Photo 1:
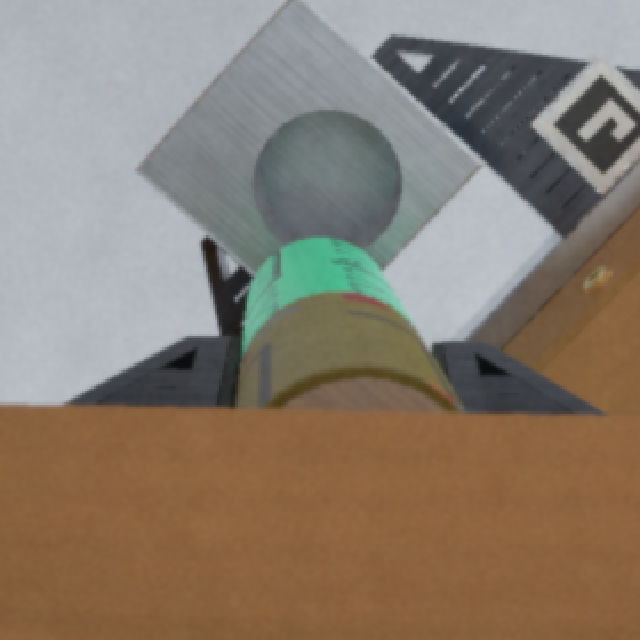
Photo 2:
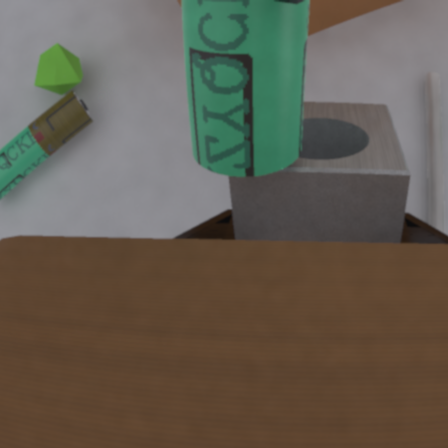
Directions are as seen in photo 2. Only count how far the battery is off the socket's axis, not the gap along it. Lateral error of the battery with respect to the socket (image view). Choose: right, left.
Left
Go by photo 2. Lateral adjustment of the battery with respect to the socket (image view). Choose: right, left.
Right
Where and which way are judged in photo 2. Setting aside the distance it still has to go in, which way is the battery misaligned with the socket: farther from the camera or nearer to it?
Nearer
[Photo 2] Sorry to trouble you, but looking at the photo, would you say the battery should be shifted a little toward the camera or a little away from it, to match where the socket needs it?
away
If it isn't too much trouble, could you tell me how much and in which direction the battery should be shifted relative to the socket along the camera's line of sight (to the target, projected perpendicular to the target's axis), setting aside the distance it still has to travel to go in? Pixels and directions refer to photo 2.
10.0 mm away from the camera
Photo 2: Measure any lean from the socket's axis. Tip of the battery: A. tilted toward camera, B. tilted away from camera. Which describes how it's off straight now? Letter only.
B
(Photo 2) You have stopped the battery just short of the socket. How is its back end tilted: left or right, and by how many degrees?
Right, 2°
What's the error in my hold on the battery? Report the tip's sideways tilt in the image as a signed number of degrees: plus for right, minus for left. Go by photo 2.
-2°
